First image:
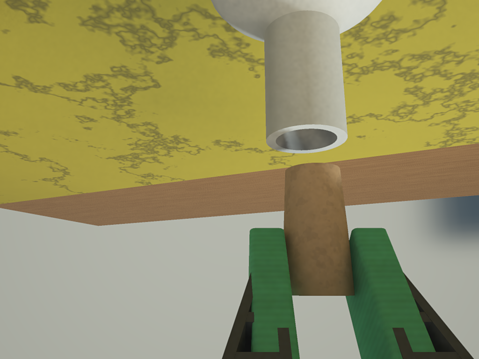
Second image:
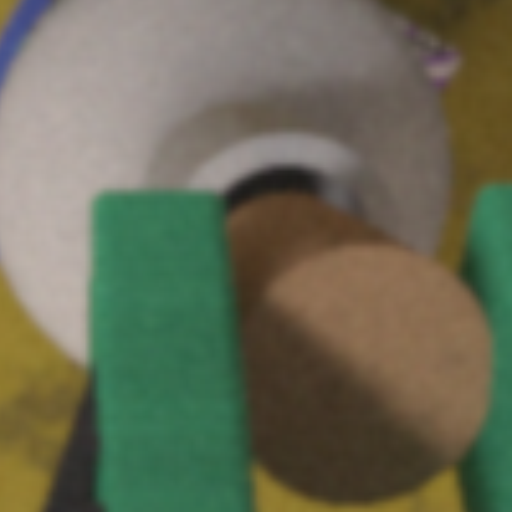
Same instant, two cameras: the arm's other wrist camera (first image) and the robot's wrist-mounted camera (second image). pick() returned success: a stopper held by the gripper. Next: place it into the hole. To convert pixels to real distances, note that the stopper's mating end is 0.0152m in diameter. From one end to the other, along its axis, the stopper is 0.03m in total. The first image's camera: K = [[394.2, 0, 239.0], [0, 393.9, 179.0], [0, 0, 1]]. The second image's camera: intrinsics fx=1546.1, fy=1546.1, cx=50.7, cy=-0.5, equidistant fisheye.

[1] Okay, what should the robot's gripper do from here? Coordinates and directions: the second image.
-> Move the stopper 1.1 mm right. Then push it straight in.
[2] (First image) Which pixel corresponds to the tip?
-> (312, 170)
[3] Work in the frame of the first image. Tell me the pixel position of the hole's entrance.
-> (306, 140)
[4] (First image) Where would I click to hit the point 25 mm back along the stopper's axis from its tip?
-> (317, 273)
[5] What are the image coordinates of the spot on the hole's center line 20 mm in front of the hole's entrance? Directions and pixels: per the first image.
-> (309, 217)
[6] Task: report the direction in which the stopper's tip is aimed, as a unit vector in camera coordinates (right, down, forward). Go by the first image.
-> [0.00, -0.97, 0.26]
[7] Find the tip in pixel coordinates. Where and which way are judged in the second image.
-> (287, 278)
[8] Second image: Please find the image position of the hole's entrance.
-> (285, 256)
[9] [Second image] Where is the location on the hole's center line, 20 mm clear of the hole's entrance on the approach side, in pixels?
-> (328, 309)
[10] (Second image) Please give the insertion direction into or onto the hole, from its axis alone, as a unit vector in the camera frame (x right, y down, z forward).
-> [0.00, -0.02, 1.00]
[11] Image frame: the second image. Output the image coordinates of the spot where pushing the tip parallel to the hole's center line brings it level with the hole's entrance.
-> (272, 259)
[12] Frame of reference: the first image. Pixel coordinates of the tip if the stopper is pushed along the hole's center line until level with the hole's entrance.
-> (310, 140)
